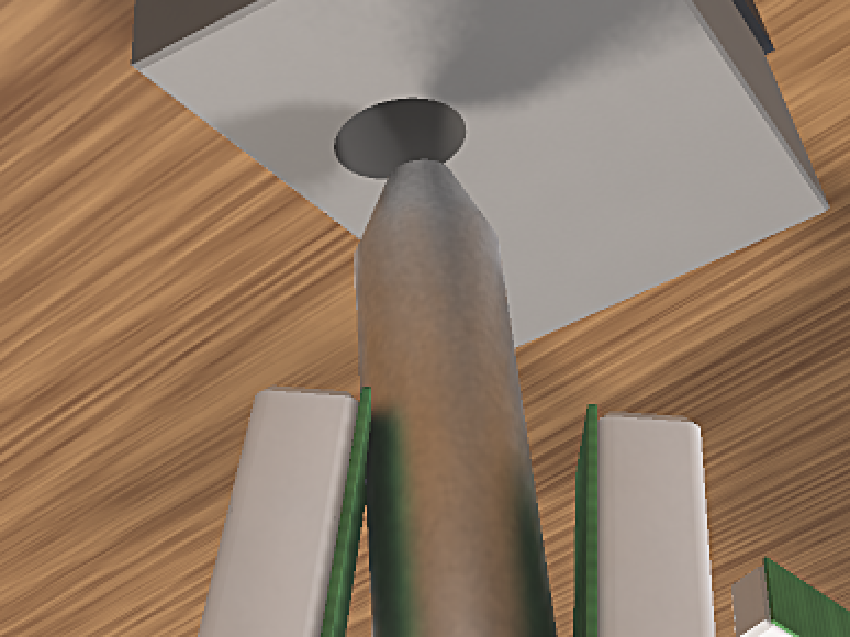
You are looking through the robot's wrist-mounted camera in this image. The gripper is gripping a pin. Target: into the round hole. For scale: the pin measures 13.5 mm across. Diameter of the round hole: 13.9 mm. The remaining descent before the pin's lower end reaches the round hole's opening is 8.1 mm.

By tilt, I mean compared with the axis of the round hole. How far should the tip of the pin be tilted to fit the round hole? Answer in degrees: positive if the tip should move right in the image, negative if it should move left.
-2°
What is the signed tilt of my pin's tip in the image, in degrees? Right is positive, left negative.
2°
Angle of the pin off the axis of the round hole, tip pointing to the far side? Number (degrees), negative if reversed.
0
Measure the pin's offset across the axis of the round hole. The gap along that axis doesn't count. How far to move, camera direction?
4.4 mm away from the camera.
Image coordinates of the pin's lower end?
(419, 178)
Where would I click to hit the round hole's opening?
(400, 140)
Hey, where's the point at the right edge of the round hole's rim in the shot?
(466, 128)
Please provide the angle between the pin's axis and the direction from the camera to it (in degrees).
56 degrees
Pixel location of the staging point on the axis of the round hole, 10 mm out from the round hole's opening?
(412, 223)
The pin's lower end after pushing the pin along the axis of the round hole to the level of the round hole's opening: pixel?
(409, 112)
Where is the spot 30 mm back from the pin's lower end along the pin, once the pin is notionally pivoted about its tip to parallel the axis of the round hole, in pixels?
(465, 495)
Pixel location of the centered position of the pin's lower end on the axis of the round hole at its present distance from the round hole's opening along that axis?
(409, 206)
